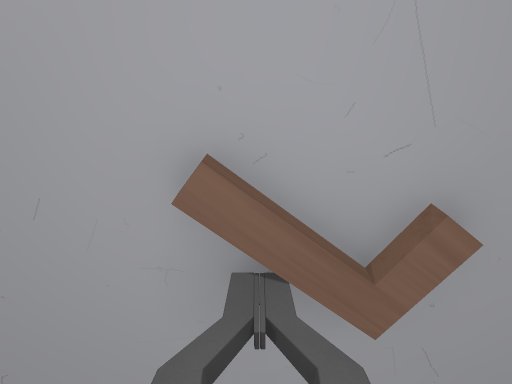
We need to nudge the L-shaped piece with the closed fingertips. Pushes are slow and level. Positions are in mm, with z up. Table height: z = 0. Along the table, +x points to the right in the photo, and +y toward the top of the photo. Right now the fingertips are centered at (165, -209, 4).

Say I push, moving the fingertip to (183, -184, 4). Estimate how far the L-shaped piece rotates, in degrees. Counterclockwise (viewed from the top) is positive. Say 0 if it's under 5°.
-19
